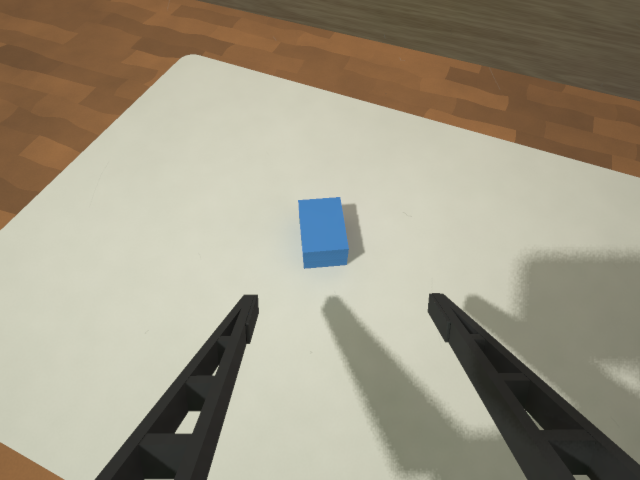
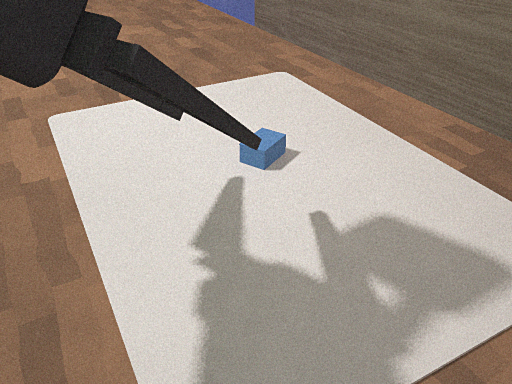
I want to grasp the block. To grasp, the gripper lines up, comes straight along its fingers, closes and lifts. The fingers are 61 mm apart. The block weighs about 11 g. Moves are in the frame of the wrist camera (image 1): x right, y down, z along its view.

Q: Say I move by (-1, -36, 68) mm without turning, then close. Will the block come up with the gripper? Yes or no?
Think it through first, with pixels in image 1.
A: Open fingertips: (276, 214) and (391, 214)
Their height above the table: 13 mm
Way in: clear.
The fingers overlap it by 10 mm from their tips.
Width at the pads: 23 mm
Once gripped, the pads press on it head-on.
Weight: about 11 g
Center of mass: (322, 232)
The pads can hold that.
Answer: Yes

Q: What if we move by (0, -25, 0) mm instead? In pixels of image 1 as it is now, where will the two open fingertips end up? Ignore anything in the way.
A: (258, 235) and (428, 234)

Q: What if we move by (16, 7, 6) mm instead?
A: (303, 319) and (466, 318)

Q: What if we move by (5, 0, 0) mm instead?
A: (272, 303) and (441, 302)

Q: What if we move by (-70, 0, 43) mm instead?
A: (123, 288) and (254, 288)
